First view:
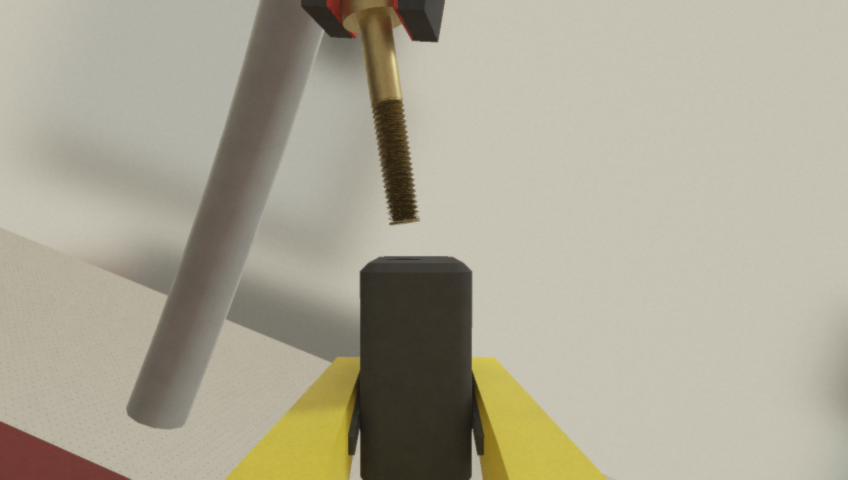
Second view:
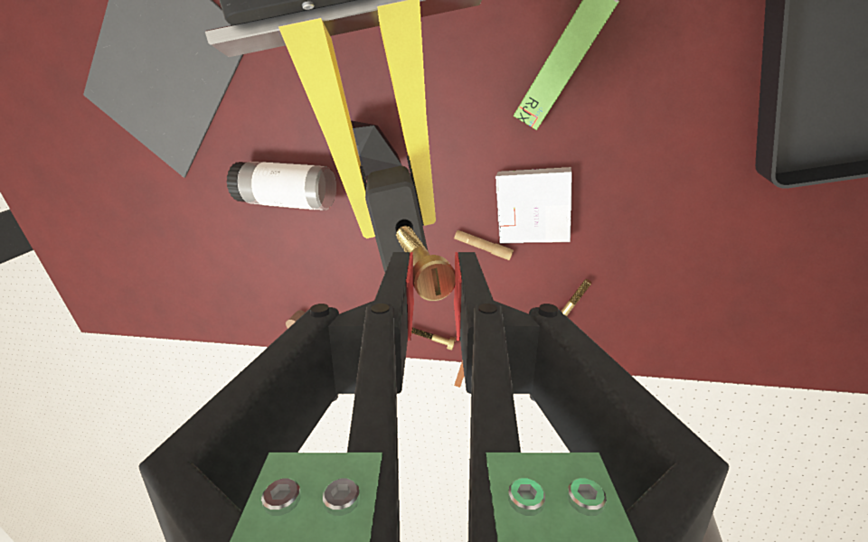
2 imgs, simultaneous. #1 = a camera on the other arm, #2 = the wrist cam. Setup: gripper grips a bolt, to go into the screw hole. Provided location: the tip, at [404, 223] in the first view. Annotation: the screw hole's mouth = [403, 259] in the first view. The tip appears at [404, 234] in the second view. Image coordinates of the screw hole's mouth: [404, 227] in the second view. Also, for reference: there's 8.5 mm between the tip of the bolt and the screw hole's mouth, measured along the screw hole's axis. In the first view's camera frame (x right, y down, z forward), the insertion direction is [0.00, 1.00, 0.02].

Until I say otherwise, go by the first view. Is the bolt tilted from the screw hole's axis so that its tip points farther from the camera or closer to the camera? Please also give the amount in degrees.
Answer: Closer, 1°
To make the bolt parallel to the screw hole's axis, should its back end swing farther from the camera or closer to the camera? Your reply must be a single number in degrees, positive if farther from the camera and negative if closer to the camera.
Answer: -1
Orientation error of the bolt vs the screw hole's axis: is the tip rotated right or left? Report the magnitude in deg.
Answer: Right, 8°
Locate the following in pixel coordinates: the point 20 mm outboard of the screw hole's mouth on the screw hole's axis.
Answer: [403, 174]
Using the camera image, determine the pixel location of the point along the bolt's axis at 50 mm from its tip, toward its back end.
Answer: [374, 15]
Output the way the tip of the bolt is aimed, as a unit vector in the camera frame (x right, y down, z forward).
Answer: [0.15, 0.99, 0.00]
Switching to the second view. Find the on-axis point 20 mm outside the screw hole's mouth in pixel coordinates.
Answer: [406, 241]
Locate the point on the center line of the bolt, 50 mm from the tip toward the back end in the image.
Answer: [432, 276]
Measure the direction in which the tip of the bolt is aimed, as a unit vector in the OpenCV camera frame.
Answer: [-0.26, -0.37, 0.89]
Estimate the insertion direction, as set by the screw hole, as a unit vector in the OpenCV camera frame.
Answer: [-0.11, -0.39, 0.91]
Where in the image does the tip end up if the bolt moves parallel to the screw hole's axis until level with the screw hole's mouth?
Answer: [403, 228]
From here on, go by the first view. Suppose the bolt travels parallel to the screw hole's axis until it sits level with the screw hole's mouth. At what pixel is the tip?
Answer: [404, 259]
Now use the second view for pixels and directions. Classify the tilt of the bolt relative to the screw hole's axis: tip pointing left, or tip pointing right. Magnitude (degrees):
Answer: Left, 8°
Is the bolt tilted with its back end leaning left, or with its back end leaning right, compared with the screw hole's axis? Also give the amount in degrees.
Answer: Right, 8°
